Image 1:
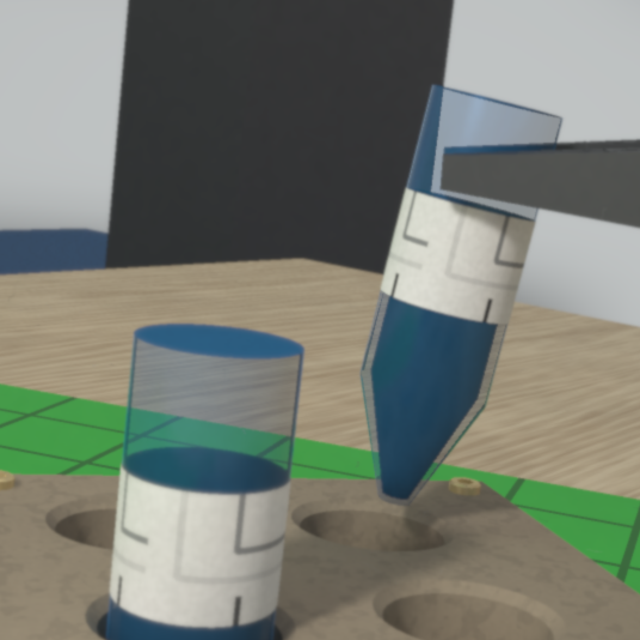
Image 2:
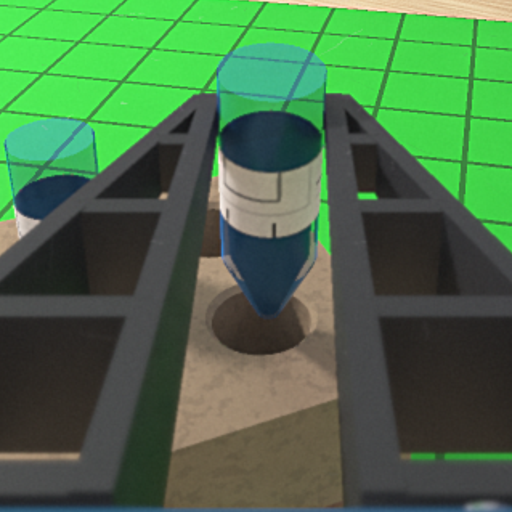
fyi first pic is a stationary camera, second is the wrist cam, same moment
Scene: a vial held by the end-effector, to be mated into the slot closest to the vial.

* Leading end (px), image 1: (394, 500)
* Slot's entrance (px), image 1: (373, 523)
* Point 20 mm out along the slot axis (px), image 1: (389, 384)
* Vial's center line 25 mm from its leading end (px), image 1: (438, 329)
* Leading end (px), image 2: (268, 311)
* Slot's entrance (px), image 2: (261, 315)
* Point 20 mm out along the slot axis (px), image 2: (260, 235)
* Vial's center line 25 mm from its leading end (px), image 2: (269, 217)
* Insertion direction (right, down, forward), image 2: [-0.01, 0.89, 0.45]
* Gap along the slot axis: 3.3 mm
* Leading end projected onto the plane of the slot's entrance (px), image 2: (268, 323)
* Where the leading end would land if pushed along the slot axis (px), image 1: (391, 522)

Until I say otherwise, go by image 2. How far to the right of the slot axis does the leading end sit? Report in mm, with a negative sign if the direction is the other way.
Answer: 1.4

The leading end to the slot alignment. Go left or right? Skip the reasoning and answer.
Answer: Left

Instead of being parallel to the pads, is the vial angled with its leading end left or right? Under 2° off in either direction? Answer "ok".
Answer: ok

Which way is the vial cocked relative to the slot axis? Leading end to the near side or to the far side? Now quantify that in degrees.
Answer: 7.5° to the far side

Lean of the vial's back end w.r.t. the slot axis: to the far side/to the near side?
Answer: Near side

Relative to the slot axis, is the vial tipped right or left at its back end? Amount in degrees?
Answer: 0.9° right

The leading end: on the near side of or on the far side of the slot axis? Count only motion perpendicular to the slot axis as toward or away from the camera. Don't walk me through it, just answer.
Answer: Near side

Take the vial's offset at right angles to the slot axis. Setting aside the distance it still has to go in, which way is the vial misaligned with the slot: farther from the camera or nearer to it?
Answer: Nearer
